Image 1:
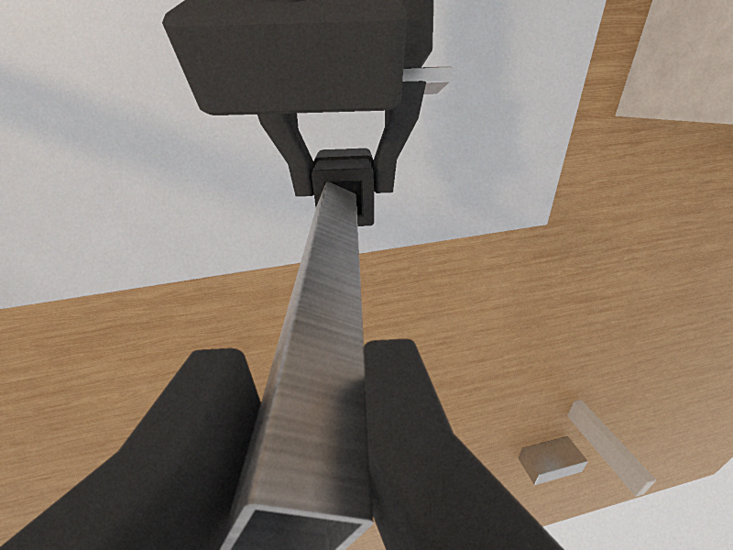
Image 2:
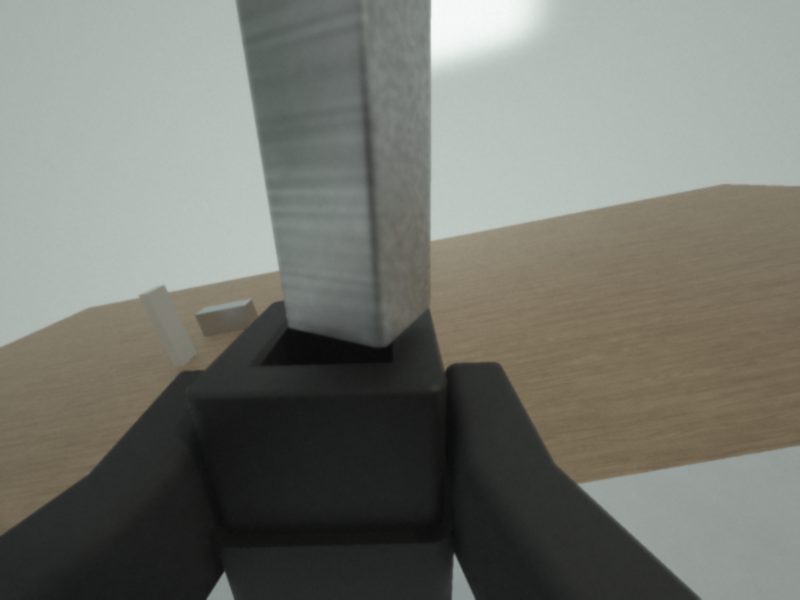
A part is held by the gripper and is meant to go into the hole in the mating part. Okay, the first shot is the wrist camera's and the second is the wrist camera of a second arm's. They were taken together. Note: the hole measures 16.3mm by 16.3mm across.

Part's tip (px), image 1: [335, 202]
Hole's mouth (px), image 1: [344, 199]
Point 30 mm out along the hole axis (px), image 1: [343, 224]
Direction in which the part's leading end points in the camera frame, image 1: [-0.05, -0.53, 0.85]
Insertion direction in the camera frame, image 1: [-0.05, -0.53, 0.85]
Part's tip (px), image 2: [363, 314]
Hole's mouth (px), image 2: [336, 331]
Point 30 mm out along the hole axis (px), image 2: [310, 87]
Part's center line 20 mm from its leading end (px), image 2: [352, 160]
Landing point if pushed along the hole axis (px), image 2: [364, 330]
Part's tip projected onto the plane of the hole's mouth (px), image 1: [335, 200]
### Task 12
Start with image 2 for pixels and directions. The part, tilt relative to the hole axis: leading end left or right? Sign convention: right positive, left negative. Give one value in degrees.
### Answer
0
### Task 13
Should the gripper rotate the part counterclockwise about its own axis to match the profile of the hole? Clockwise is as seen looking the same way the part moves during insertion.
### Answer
Yes
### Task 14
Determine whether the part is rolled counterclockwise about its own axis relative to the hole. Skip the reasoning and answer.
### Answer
No
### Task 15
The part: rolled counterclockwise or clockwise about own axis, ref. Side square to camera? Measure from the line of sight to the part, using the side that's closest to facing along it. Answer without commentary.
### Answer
Clockwise
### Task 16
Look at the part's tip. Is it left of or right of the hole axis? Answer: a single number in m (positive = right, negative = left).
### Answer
0.004
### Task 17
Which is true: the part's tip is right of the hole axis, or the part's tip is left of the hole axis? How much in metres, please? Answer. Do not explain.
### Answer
0.004 m right
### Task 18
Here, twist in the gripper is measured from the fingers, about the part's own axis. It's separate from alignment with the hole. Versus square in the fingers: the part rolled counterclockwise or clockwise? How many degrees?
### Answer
27 deg clockwise
